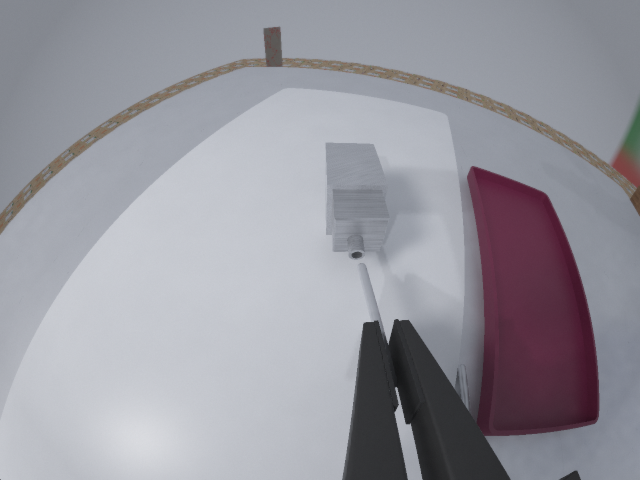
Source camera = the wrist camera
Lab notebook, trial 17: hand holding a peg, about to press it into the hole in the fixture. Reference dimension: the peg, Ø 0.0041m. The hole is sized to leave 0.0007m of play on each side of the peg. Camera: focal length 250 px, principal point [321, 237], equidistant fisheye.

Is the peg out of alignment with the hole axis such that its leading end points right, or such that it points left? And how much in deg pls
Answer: 8° left
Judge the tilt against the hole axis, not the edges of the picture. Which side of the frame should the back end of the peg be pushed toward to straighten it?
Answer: Left
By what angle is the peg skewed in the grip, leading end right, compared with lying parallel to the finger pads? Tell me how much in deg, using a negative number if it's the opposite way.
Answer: -8
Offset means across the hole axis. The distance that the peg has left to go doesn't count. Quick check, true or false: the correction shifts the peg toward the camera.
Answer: False
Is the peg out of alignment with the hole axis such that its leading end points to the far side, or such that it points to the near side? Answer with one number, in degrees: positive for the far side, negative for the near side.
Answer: -2
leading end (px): [360, 263]
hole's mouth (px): [356, 255]
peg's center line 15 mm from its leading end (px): [369, 293]
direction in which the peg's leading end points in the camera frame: [-0.14, -0.76, 0.64]
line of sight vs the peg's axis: 58°
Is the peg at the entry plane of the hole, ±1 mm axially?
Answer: no
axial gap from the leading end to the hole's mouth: 9.4 mm
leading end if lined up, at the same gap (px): [358, 271]
